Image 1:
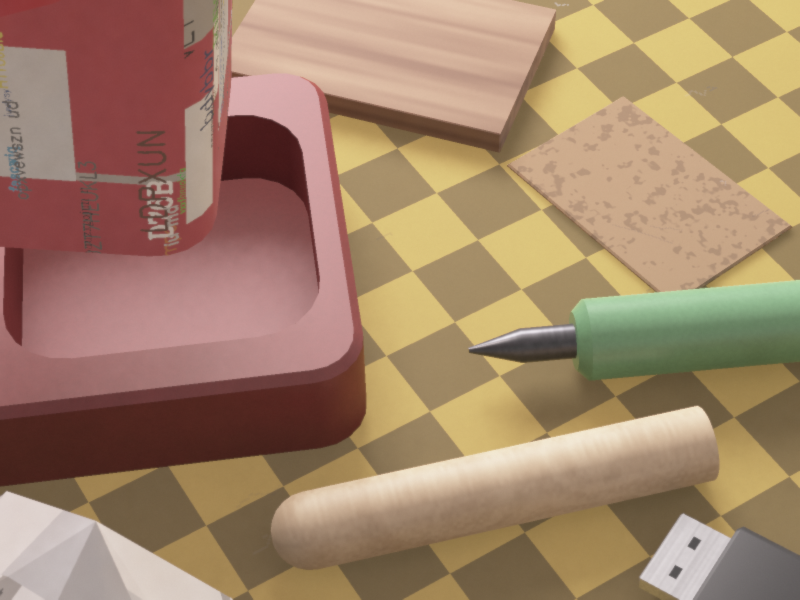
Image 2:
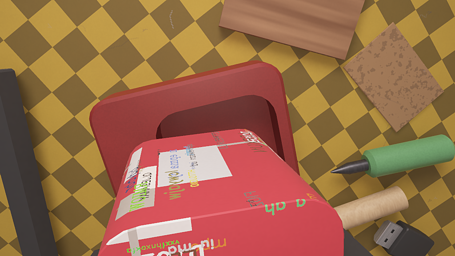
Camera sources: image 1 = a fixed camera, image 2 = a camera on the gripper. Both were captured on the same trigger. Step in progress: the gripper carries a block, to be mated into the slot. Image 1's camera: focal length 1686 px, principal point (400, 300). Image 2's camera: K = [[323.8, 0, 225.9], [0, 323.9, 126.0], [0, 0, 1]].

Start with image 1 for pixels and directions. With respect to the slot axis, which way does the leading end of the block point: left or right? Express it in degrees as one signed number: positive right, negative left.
-5.8
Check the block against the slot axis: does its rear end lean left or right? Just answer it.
right
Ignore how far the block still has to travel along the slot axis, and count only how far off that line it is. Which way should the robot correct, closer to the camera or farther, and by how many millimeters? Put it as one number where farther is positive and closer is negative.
+0.7 mm
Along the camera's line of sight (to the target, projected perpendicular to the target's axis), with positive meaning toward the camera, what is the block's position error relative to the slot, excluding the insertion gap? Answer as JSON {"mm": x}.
{"mm": 0.7}
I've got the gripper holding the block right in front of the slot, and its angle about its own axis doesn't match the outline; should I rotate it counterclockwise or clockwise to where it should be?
Rotate it 8.2° counterclockwise.
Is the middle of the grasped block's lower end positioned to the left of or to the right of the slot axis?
left
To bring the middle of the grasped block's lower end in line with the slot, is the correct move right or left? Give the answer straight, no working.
right
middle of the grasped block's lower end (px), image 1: (71, 138)
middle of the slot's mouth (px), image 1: (158, 229)
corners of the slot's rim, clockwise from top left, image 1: (6, 139), (296, 108), (327, 328), (1, 366)
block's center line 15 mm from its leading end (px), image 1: (65, 67)
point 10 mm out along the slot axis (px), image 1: (151, 188)
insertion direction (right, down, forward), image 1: [0.02, 0.65, 0.76]
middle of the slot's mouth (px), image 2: (224, 160)
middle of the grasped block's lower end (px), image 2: (202, 197)
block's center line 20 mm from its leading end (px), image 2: (209, 226)
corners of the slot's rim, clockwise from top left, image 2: (149, 118), (271, 89), (292, 199), (181, 226)
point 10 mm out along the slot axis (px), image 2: (226, 169)
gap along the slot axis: 25.2 mm
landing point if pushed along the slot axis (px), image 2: (201, 170)
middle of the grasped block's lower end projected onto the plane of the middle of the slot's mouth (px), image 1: (95, 244)
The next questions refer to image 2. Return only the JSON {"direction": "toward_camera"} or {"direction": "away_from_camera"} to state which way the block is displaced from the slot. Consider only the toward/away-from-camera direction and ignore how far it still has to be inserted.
{"direction": "away_from_camera"}
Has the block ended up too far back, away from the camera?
Yes
